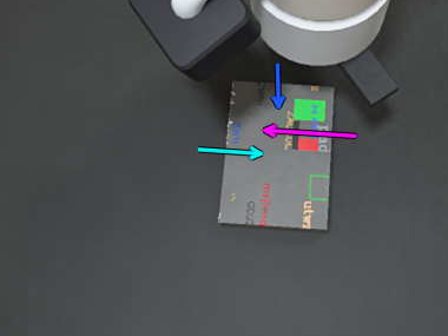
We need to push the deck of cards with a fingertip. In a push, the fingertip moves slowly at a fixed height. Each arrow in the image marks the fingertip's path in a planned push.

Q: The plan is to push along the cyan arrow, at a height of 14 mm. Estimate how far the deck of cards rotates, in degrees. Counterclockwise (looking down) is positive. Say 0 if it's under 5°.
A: 0
